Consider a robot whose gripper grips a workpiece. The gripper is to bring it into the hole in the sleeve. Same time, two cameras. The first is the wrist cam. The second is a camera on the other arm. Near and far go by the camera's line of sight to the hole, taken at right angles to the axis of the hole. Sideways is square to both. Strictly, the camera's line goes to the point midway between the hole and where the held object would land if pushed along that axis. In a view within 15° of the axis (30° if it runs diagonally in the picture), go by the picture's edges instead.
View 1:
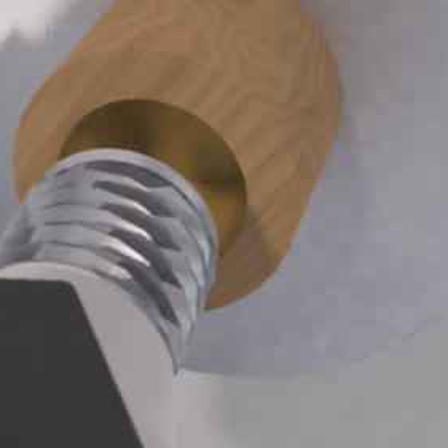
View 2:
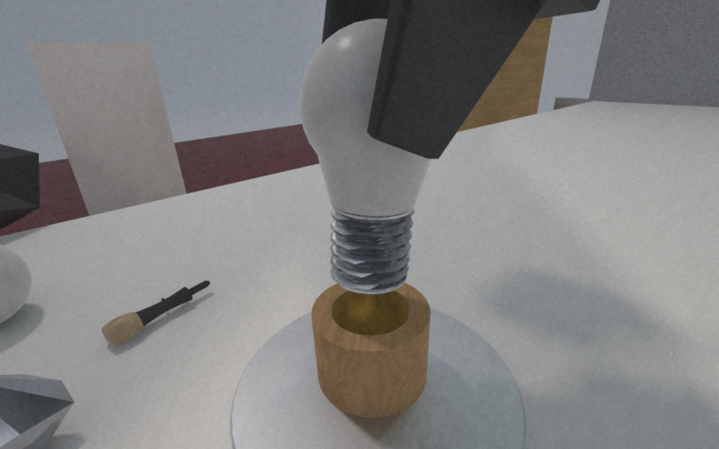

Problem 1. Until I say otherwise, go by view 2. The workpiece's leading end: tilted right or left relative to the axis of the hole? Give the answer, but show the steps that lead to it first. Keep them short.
Leading end at (369, 274)
50 mm back along its center line: (376, 118)
If it were straight, that would be at (365, 119)
The difference has a component of 11.3 px right
At about 3.63 px/mm, that's 11.3 / 3.63 = 3.1 mm
Its back end leans asin(3.1 / 50) = 4° that way, so its leading end points left
=> left
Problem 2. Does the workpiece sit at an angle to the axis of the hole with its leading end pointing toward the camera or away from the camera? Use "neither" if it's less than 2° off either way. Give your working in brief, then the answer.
If it were straight, the workpiece would be seen about 58° from end-on
It's seen about 59° from end-on
Its back end leans 59 - 58 = 1° away from the camera, so its leading end points toward the camera
=> neither
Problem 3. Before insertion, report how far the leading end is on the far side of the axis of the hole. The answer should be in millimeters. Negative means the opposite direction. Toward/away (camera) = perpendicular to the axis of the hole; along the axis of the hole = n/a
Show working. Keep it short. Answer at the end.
View 2: leading end at (369, 274), hole at (370, 308)
View 1: leading end at (121, 234), hole at (149, 192)
Let g be the gap along the axis, d the offset away from view 2's camera, and s the offset to the right in view 2
s ≈ -0.2 mm
In view 2 it looks 10.9 mm out along the axis: 0.79 g + 0.61 d = 10.9
In view 1 it looks 6.3 mm out along the axis: 0.58 g - 0.82 d + 0.03 s = 6.3
Solving: g = 12.8 mm, d = 1.3 mm
=> +1.3
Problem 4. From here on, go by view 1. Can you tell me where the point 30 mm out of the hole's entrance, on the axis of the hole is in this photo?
(69, 321)
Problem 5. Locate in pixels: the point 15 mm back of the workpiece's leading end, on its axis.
(87, 304)
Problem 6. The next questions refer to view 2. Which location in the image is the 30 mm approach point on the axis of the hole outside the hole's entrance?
(368, 229)
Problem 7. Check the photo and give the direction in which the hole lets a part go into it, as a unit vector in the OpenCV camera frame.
[0.03, 0.91, 0.41]
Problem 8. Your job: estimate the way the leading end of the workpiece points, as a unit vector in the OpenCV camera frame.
[-0.03, 0.92, 0.39]
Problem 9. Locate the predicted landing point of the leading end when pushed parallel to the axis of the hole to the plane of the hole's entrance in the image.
(370, 305)
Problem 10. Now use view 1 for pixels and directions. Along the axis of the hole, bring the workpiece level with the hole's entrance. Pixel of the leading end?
(152, 184)
